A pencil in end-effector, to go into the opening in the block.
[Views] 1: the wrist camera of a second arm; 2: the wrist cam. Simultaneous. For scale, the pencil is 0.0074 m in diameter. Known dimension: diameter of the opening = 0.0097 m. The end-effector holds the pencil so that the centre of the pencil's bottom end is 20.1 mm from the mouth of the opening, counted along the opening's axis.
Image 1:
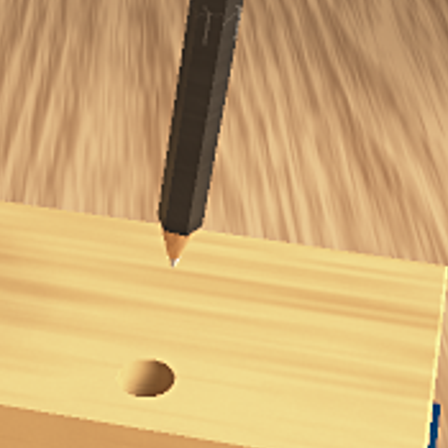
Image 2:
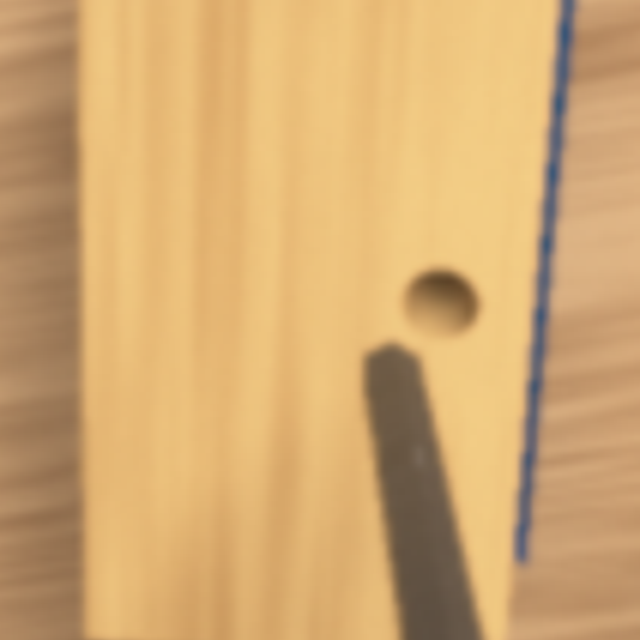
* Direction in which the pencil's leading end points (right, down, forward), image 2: [-0.06, -0.35, 0.93]
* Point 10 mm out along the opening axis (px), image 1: (146, 331)
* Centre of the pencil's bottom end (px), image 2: (386, 345)
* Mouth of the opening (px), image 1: (146, 377)
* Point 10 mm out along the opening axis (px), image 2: (435, 337)
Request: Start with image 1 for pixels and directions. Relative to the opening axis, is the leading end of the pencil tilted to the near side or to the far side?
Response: Far side
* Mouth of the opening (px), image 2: (440, 304)
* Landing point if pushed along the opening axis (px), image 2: (399, 279)
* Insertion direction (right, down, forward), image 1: [-0.03, 0.84, 0.54]
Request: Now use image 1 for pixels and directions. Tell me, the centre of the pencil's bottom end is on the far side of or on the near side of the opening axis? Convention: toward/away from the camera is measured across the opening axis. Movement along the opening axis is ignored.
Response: Far side
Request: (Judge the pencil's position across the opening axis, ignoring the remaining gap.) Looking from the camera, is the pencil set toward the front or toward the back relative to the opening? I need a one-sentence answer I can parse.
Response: It is set toward the back.
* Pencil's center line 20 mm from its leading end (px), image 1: (187, 173)
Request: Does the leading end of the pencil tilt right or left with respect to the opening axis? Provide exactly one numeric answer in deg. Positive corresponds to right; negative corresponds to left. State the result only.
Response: -6
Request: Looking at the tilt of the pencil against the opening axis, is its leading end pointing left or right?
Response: Left
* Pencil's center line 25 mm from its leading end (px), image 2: (398, 412)
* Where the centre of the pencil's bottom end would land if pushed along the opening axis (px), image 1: (170, 360)
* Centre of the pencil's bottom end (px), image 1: (172, 265)
